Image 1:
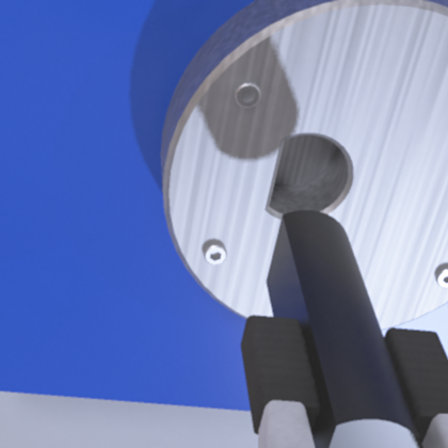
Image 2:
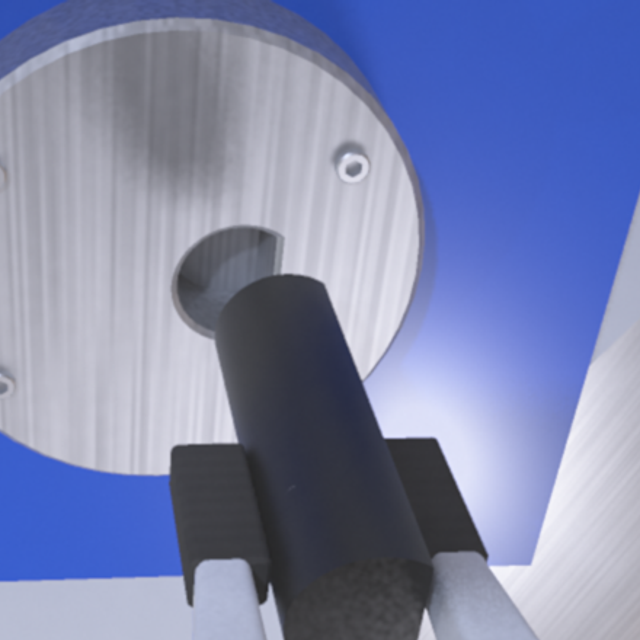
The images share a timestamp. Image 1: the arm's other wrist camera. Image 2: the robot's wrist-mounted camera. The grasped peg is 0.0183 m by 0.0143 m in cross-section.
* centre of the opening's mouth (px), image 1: (303, 179)
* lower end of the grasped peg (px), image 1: (300, 251)
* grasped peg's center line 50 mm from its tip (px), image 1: (352, 440)
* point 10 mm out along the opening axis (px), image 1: (311, 203)
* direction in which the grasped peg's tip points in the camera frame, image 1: [-0.04, -0.61, 0.80]
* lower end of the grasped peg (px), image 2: (280, 331)
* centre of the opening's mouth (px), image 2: (238, 285)
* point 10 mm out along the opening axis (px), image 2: (248, 320)
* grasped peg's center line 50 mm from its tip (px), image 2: (360, 587)
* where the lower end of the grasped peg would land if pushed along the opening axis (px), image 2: (257, 258)
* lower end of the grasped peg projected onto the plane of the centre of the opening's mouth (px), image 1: (286, 197)
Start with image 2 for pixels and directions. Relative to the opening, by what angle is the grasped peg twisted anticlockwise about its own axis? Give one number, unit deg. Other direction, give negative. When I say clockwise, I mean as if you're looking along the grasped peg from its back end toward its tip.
0.1
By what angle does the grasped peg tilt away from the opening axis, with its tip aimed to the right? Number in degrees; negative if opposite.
0.0
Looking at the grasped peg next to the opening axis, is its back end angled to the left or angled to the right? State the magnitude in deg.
0.0°
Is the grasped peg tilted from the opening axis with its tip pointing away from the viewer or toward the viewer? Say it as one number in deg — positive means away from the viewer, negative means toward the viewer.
0.0
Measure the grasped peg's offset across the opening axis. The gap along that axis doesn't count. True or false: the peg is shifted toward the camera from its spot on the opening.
True
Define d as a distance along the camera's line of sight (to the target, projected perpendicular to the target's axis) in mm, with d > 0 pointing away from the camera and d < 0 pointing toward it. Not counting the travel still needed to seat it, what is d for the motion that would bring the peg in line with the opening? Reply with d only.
3.6
